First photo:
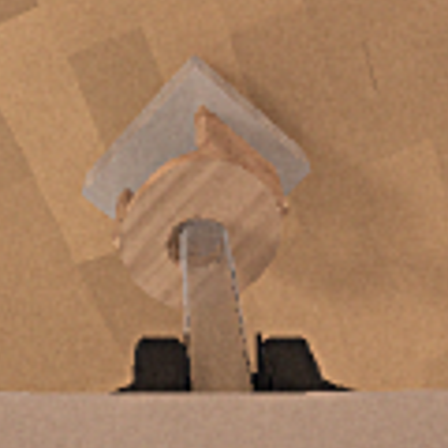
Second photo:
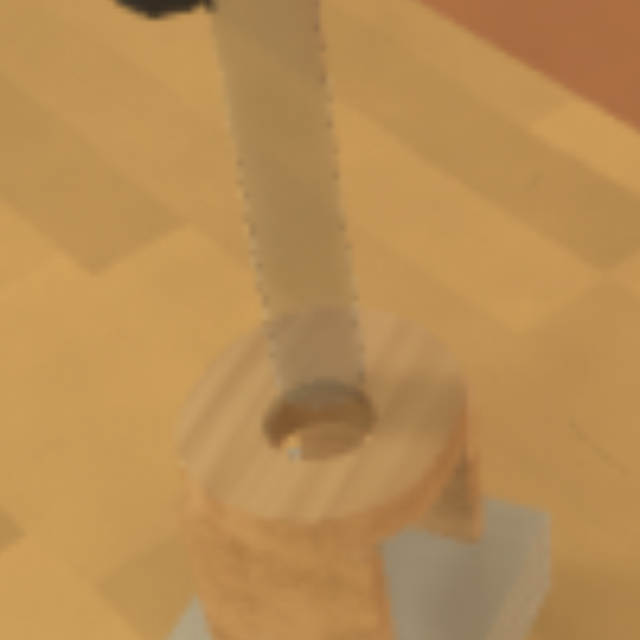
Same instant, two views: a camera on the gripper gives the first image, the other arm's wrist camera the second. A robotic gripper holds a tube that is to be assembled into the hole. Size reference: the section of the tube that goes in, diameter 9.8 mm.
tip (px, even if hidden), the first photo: (204, 240)
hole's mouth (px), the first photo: (196, 245)
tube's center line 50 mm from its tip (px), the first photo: (221, 381)
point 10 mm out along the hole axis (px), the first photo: (198, 267)
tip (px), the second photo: (321, 380)
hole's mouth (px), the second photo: (319, 420)
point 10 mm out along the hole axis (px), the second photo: (307, 351)
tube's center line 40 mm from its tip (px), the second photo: (270, 50)
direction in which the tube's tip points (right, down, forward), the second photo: [0.00, 0.63, 0.78]
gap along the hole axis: 3 mm
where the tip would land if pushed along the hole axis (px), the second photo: (325, 401)
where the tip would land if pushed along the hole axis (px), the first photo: (204, 233)
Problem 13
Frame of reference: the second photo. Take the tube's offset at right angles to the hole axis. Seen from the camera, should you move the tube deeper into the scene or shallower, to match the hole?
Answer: Shallower
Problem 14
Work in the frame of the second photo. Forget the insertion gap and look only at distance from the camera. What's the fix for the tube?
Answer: Move it toward the camera.
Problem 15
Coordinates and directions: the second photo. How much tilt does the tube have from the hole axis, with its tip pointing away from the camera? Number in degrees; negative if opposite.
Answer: 0
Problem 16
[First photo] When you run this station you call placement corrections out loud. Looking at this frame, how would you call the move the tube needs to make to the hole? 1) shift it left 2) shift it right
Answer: 1
